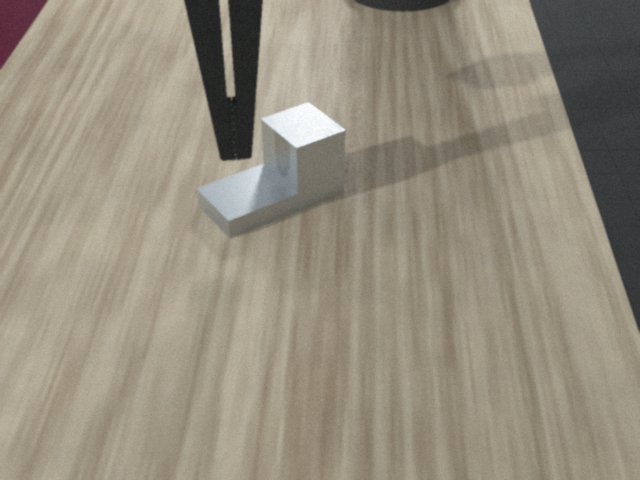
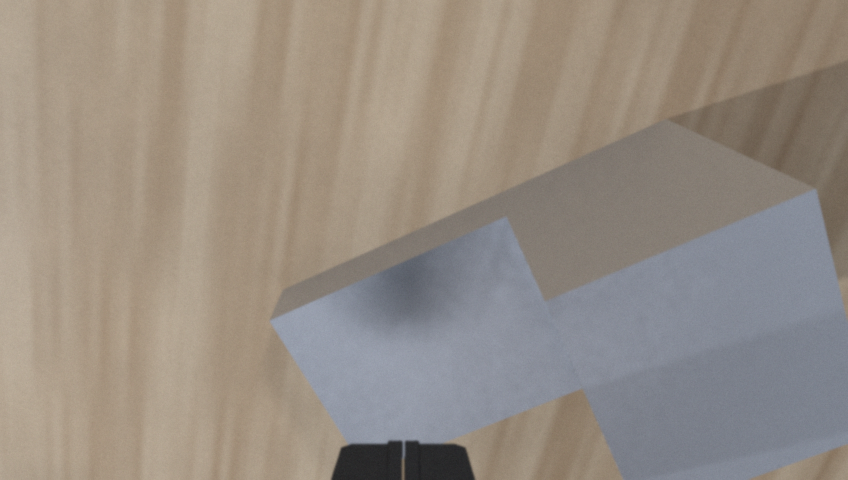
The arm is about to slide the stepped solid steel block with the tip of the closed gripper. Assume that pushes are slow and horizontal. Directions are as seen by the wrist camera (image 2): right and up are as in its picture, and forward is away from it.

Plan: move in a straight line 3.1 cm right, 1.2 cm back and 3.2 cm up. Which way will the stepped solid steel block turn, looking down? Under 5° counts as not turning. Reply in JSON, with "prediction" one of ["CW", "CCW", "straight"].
{"prediction": "CW"}

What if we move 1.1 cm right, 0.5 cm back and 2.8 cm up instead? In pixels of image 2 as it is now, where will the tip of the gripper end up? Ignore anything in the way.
(484, 263)

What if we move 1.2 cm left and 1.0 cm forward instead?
(325, 440)
